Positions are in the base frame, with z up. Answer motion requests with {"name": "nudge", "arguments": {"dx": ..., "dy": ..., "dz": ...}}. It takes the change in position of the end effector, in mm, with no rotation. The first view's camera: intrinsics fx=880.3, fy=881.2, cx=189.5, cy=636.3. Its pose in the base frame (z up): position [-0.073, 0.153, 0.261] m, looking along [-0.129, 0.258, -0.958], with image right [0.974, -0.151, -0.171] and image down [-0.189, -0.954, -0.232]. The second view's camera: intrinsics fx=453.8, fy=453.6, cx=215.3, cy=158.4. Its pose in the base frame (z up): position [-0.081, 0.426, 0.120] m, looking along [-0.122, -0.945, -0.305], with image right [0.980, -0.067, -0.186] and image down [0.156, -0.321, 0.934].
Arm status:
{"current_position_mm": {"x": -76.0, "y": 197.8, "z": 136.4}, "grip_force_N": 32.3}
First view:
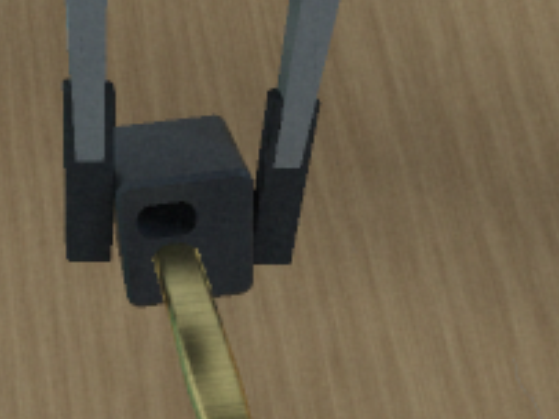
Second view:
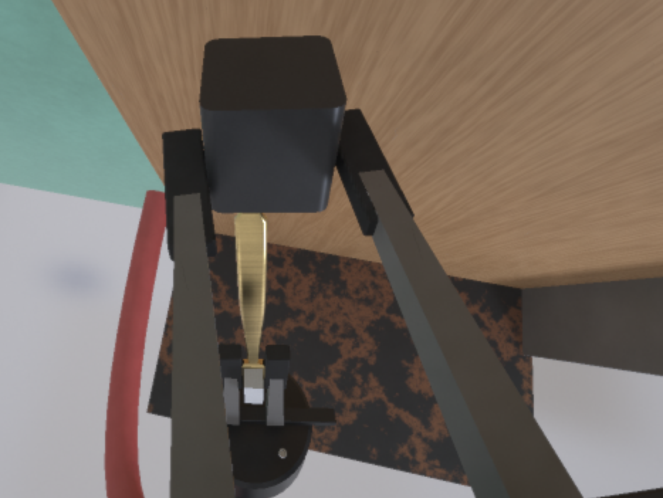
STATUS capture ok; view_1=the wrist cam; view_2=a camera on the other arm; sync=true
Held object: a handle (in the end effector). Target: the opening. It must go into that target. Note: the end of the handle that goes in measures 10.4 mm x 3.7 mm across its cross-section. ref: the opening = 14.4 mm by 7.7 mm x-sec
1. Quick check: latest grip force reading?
32.3 N
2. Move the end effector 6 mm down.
{"name": "nudge", "arguments": {"dx": 0.0, "dy": 0.0, "dz": -6.0}}
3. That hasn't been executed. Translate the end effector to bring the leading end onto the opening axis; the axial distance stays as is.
{"name": "nudge", "arguments": {"dx": 0.3, "dy": 0.7, "dz": 1.5}}
